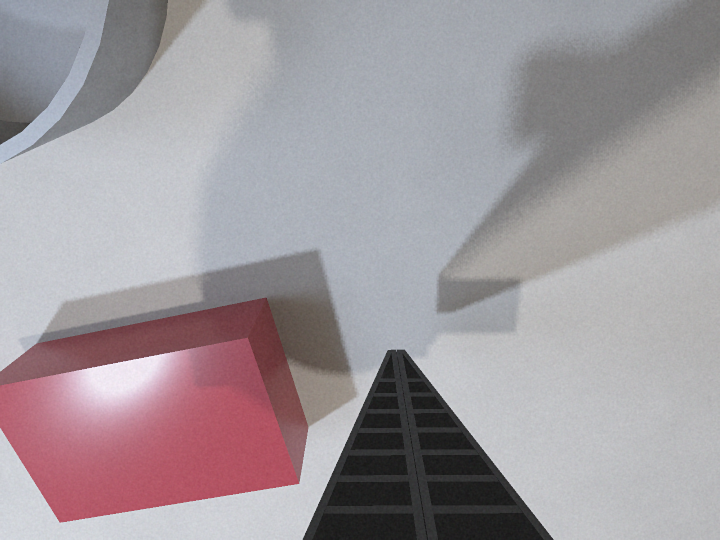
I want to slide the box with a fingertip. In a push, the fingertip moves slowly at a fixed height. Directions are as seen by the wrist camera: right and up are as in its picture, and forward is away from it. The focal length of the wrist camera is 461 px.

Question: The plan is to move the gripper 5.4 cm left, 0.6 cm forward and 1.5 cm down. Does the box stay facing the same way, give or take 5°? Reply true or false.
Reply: true
